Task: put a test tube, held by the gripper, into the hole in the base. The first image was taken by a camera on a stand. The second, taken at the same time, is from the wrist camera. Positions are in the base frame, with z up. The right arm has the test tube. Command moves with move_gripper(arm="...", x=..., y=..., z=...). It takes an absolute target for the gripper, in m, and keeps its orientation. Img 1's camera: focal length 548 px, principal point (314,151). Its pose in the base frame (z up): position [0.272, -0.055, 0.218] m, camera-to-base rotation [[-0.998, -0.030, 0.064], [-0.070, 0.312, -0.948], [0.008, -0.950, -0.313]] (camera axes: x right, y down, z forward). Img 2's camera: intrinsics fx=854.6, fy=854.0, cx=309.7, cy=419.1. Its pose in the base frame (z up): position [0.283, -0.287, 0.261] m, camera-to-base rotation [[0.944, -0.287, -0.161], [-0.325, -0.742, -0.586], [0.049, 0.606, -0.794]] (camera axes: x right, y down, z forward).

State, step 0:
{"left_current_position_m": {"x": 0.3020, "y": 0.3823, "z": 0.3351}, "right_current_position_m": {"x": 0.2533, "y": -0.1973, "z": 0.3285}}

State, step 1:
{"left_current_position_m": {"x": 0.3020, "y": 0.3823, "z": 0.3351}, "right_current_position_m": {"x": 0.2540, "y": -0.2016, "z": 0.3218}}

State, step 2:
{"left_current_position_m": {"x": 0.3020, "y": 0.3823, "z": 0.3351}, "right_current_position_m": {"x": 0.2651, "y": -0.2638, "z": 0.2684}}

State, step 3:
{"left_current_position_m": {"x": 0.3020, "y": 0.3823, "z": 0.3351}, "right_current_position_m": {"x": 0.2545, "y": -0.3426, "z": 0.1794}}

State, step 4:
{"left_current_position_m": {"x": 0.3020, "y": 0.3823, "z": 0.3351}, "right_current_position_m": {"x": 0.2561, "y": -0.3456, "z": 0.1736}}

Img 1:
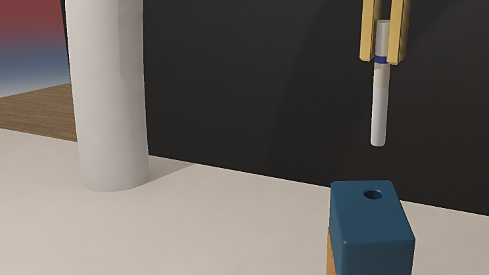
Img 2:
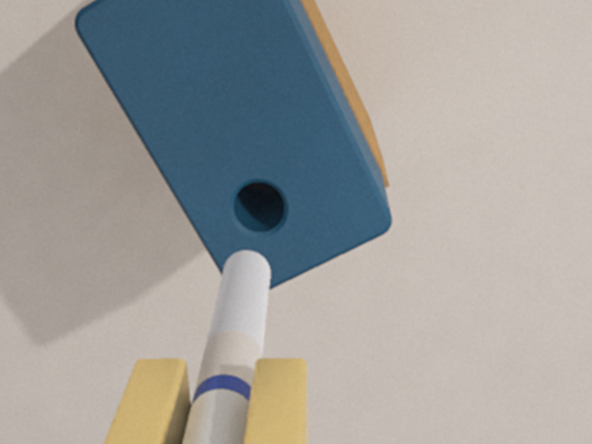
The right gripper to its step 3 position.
move_gripper(arm="right", x=0.2545, y=-0.3426, z=0.1794)
